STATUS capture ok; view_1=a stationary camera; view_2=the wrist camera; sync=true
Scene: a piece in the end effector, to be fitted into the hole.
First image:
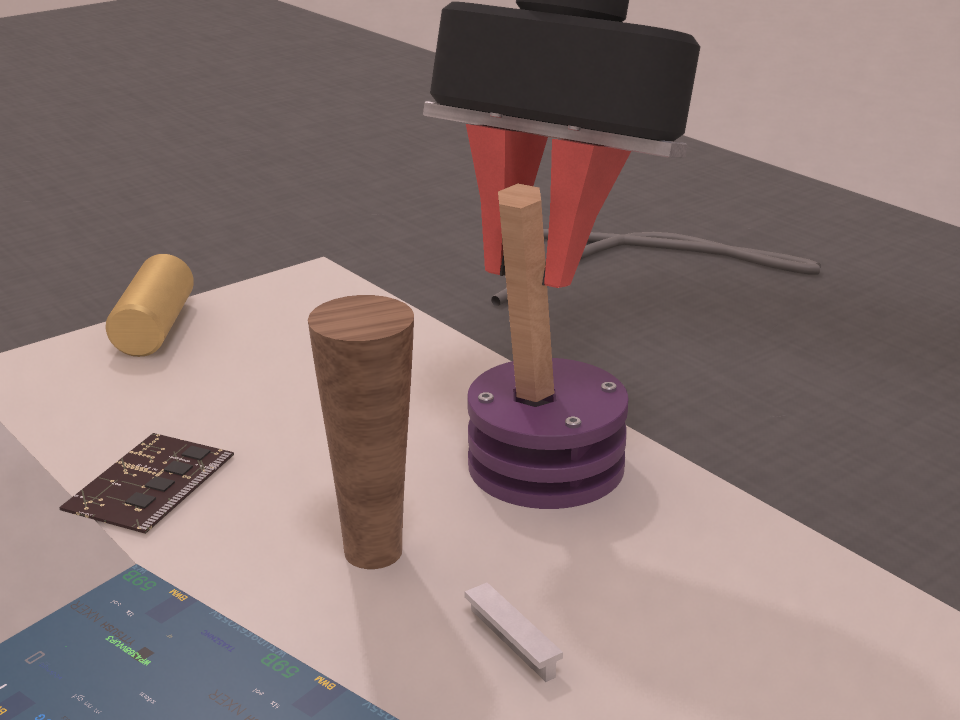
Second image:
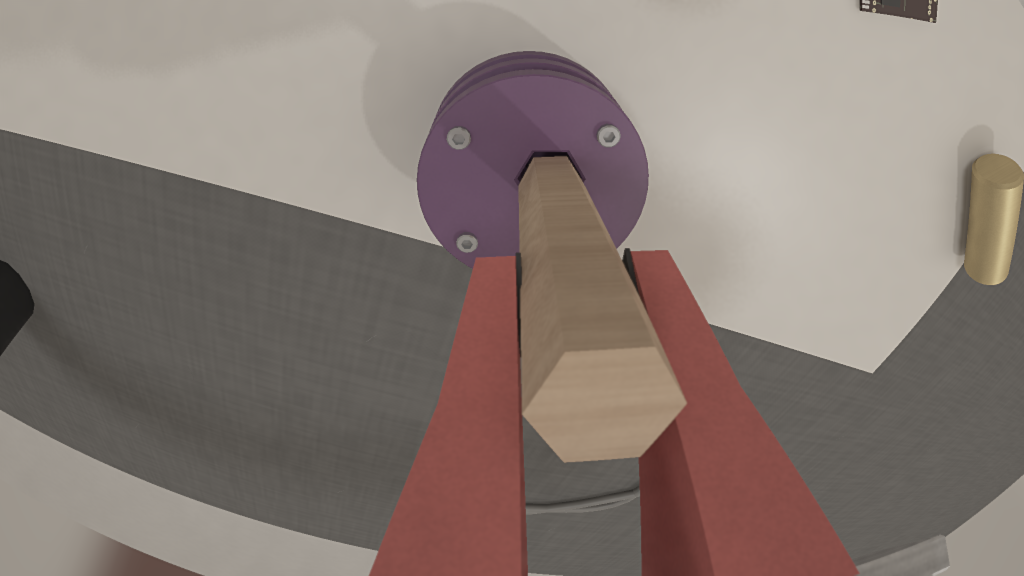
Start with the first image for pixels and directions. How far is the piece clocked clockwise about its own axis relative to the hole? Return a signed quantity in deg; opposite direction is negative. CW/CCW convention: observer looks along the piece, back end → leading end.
-2
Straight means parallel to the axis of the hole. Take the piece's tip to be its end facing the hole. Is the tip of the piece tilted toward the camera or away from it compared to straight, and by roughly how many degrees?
Away from the camera, 10°
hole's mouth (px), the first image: (534, 395)
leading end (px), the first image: (534, 388)
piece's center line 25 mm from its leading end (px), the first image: (531, 343)
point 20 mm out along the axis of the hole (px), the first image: (535, 354)
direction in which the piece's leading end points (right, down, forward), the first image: [0.09, 0.79, 0.61]
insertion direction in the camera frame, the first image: [0.00, 0.89, 0.47]
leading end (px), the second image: (551, 184)
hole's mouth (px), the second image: (550, 179)
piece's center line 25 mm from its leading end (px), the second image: (557, 210)
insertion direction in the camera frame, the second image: [-0.01, -0.61, 0.79]
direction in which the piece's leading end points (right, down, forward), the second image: [0.01, -0.45, 0.89]
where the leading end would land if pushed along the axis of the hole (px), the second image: (550, 179)
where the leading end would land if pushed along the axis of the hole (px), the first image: (534, 394)
